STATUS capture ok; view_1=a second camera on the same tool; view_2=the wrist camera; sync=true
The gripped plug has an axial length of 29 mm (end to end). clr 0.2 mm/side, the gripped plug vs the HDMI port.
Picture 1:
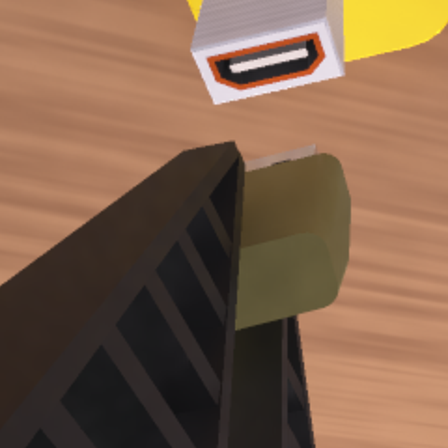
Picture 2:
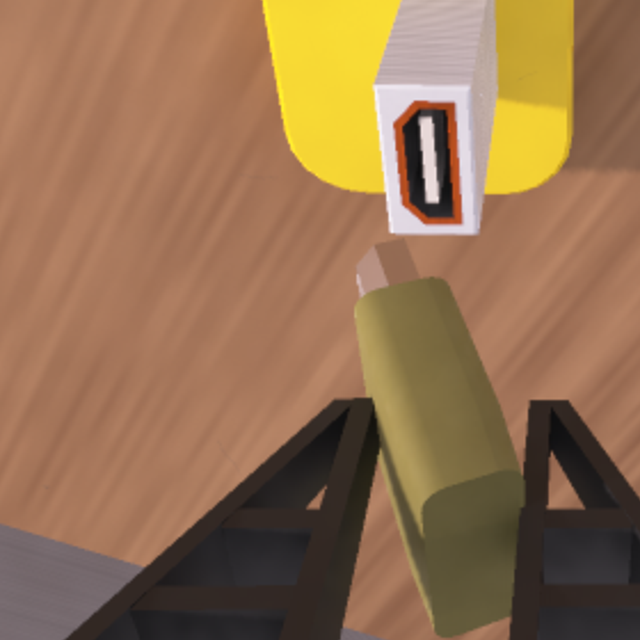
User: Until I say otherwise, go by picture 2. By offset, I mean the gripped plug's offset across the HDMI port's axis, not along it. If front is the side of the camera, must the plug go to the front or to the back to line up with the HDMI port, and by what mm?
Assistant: To the front, 0.8 mm.

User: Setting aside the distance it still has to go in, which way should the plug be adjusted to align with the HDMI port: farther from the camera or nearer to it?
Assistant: Nearer

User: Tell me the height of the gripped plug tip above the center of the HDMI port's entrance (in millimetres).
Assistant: 22.0 mm

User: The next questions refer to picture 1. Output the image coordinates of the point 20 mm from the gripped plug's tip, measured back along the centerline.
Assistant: (241, 246)

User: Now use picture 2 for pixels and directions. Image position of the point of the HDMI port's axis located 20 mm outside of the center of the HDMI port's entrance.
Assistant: (403, 281)

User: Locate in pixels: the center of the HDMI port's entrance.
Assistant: (428, 165)

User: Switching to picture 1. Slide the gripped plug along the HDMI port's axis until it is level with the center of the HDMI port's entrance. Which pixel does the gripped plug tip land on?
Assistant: (274, 71)

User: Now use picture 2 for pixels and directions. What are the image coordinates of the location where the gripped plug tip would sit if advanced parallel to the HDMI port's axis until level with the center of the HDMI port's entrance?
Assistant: (415, 168)

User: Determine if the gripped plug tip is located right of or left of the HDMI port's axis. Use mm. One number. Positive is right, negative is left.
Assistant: -1.3

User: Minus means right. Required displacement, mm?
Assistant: -1.3 mm

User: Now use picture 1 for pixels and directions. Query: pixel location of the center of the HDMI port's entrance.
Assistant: (268, 63)

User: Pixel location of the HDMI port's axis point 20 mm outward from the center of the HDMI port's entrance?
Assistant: (258, 155)

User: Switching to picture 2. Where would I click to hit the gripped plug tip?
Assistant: (385, 298)

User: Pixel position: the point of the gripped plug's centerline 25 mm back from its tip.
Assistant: (460, 511)

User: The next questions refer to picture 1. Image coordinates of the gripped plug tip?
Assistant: (264, 174)

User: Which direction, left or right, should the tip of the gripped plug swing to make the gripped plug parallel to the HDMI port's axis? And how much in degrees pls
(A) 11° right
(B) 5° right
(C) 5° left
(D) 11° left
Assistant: C

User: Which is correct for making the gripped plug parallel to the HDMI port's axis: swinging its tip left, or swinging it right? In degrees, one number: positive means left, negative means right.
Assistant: 5
